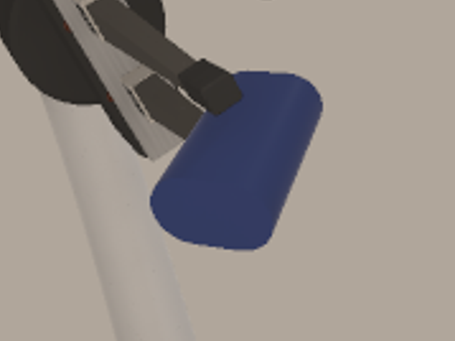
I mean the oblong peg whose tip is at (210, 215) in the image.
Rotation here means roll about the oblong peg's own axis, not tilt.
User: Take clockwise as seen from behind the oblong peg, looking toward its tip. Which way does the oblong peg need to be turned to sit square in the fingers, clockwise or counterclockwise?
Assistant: Clockwise
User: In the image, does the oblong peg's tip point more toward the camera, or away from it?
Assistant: Toward
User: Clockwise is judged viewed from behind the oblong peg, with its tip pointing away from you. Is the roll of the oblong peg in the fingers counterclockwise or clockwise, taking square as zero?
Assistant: Counterclockwise
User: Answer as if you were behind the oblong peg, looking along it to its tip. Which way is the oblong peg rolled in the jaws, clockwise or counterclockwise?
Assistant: Counterclockwise
